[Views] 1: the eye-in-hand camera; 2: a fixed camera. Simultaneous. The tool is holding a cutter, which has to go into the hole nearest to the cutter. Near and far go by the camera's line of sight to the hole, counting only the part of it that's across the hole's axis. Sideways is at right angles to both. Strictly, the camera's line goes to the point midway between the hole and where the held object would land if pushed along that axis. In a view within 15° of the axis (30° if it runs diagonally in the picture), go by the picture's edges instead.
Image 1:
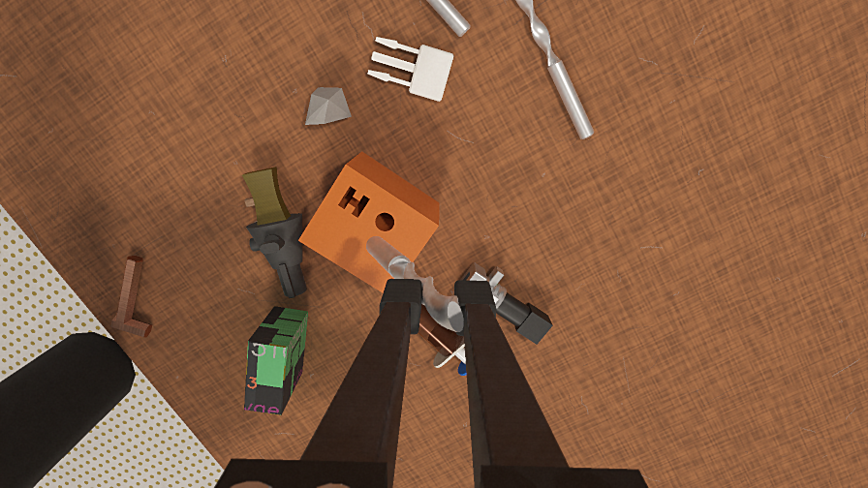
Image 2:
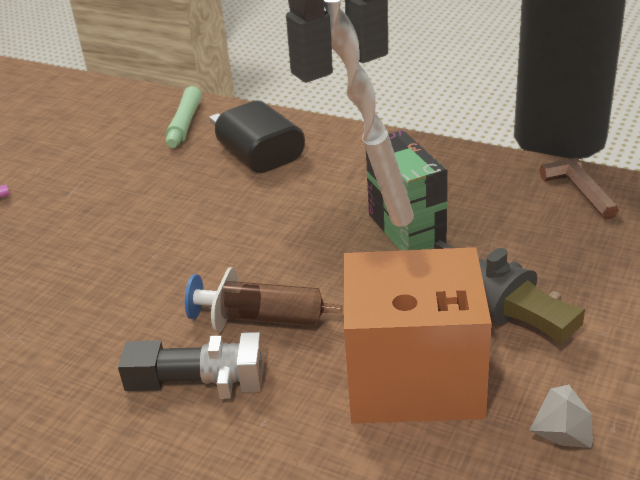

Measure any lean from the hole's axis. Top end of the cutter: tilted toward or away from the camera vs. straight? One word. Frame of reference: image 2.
toward
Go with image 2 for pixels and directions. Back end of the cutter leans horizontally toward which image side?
Left
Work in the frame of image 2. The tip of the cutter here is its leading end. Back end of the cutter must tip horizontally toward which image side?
Right
